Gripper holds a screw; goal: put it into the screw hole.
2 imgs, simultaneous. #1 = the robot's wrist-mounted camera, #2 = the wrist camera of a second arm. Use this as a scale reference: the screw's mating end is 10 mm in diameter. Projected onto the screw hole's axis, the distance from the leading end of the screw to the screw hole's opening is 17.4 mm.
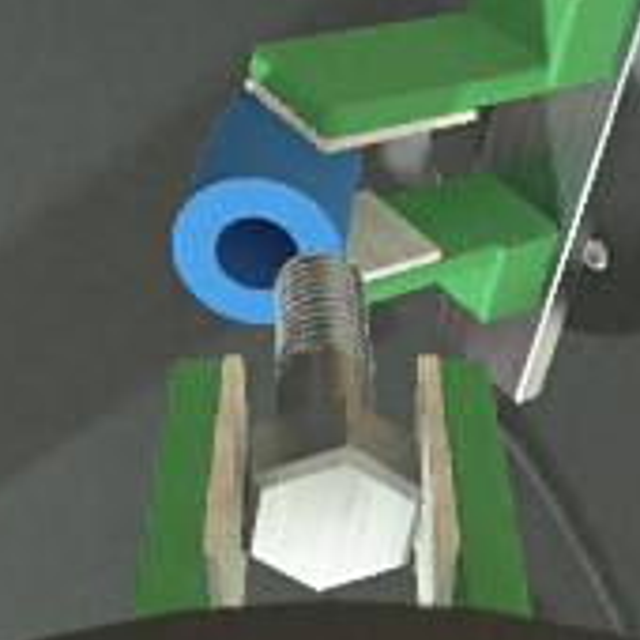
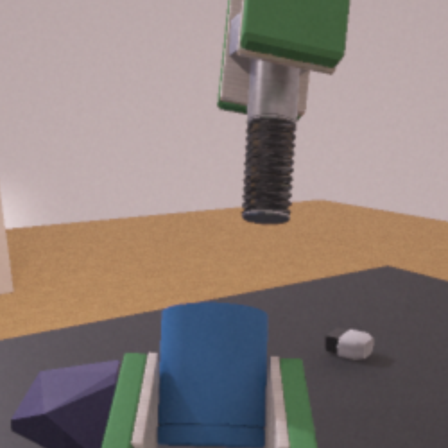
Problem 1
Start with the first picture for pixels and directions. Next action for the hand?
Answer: Tilt the screw's back end 8° to the left and 2° further from the camera, pivoting on its tip. Shift the screw 8.1 mm to the left and 9.9 mm further from the camera. Then push it straight in.
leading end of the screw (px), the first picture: (319, 284)
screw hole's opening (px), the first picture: (257, 254)
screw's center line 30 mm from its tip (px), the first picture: (329, 463)
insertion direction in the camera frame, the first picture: [0.08, -0.64, 0.77]
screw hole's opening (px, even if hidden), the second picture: (215, 315)
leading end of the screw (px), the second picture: (265, 219)
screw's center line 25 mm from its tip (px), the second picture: (273, 90)
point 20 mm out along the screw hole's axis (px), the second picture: (218, 221)
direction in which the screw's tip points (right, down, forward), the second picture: [-0.06, 1.00, 0.02]
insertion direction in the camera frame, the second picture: [-0.03, 0.99, -0.12]
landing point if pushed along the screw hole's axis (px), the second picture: (263, 306)
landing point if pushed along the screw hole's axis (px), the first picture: (336, 205)
